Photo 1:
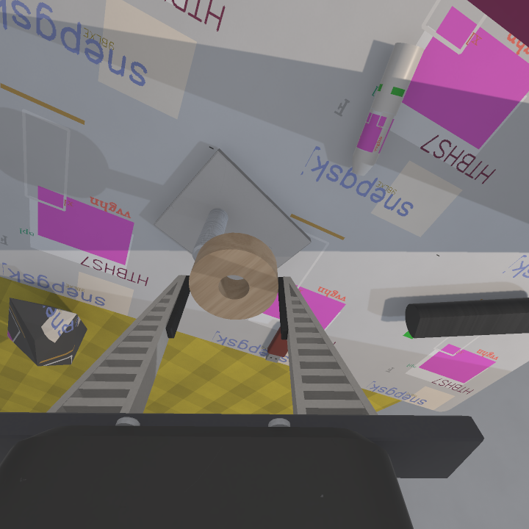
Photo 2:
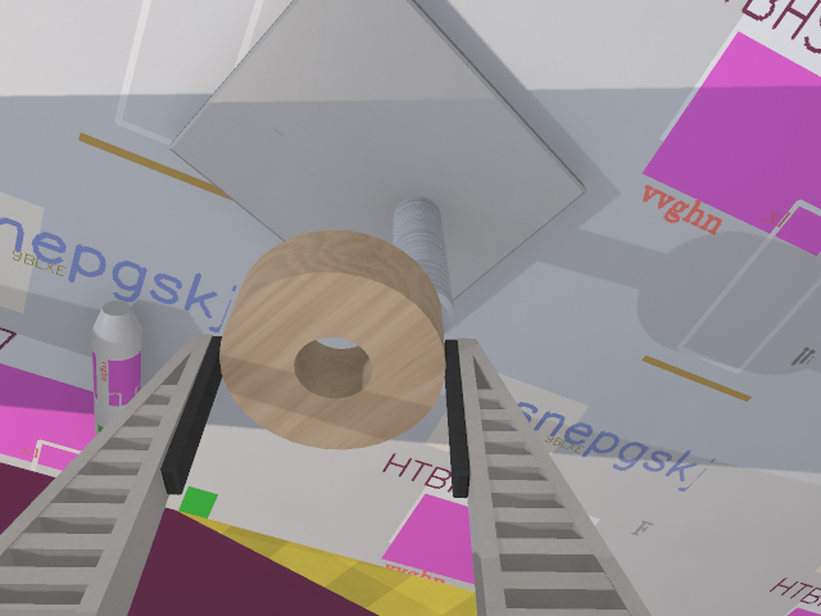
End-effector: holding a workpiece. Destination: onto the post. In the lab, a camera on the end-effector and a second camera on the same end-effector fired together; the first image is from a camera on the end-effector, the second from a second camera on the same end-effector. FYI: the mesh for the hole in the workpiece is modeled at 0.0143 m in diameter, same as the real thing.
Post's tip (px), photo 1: x=204, y=256
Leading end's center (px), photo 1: x=236, y=268
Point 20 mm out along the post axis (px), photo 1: x=195, y=280
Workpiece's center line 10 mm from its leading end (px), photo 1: x=234, y=280
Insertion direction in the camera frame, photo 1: [0.02, -0.57, 0.82]
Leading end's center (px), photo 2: x=340, y=320
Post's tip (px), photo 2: x=424, y=318
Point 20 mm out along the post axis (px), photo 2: x=428, y=378
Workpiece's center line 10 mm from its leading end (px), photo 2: x=335, y=350
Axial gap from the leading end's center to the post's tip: 5.3 mm
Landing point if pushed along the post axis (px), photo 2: x=341, y=306
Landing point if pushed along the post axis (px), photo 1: x=237, y=262
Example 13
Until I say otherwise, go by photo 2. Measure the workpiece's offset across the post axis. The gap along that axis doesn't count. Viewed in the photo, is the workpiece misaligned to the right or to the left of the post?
Left
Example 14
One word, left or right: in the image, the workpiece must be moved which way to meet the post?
right
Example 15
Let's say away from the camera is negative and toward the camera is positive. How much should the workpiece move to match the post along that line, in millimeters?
-2.9 mm
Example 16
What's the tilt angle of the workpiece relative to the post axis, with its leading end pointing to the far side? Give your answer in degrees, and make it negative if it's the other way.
-1
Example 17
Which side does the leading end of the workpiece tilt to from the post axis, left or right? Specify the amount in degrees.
1° right
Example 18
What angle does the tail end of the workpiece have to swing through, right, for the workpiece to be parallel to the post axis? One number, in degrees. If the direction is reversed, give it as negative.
1
